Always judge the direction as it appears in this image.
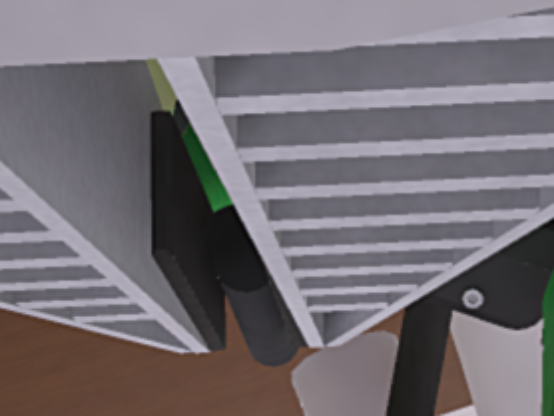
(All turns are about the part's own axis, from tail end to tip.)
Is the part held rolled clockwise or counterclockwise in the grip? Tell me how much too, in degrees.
19° counterclockwise
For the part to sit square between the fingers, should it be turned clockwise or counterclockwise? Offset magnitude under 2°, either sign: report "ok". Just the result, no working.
Clockwise
